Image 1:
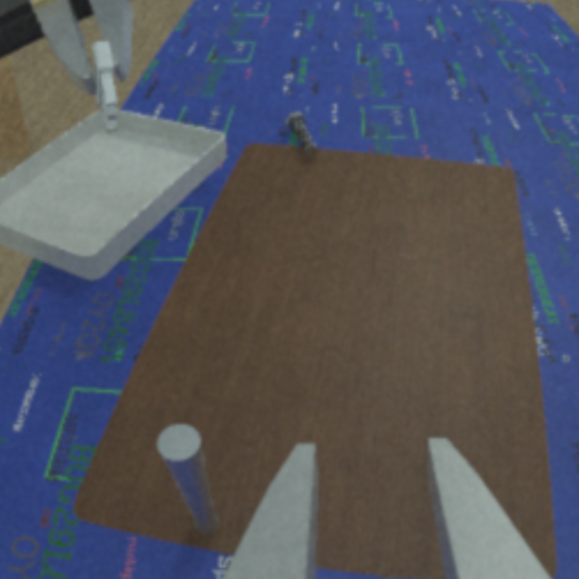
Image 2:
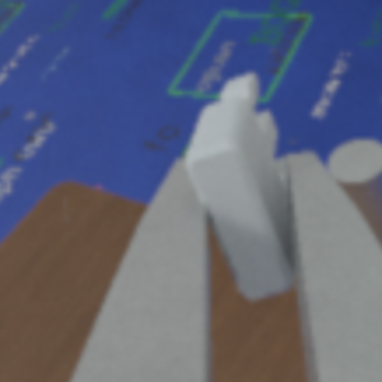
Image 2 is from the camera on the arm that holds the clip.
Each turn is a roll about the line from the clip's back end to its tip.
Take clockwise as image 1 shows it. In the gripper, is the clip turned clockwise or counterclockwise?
clockwise
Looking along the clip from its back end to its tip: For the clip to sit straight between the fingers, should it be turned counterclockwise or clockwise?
clockwise
